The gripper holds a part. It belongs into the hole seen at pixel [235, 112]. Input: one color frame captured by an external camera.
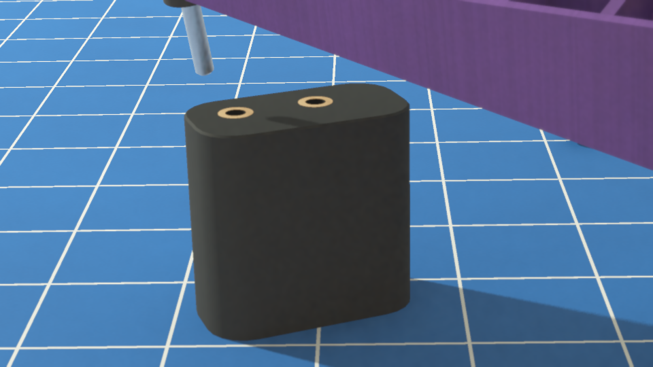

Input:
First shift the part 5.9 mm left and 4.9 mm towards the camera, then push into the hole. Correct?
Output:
Not yet. That move goes the wrong way. Tilt the part's back end 8° right and 12° away from the camera, pivoting on its tip. Shift the part 5.9 mm right and 4.9 mm towards the camera. Then guide it straight in.
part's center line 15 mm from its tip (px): [191, 8]
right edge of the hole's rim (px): [246, 112]
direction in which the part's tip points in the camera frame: [0.14, 0.83, 0.55]
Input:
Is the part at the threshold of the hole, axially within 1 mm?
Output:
no
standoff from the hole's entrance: 7.7 mm
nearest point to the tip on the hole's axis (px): [233, 77]
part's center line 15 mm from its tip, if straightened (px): [201, 2]
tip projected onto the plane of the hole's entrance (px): [207, 107]
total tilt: 14°
